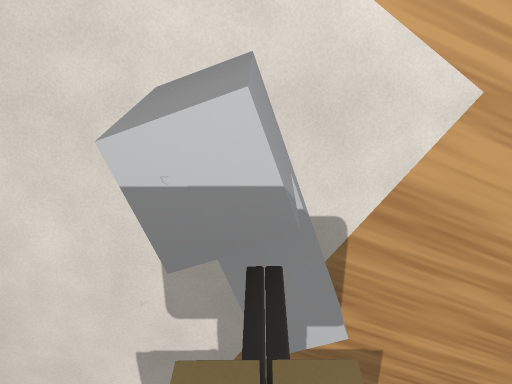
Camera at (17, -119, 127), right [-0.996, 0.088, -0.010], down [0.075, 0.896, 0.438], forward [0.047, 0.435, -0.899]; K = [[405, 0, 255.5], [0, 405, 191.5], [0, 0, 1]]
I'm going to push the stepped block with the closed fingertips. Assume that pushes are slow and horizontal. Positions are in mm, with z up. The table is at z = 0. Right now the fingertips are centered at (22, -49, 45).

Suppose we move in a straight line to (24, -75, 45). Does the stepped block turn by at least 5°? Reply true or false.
false

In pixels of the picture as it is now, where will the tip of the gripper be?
(248, 209)

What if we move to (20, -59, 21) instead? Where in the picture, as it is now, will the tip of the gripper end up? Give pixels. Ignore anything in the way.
(268, 216)
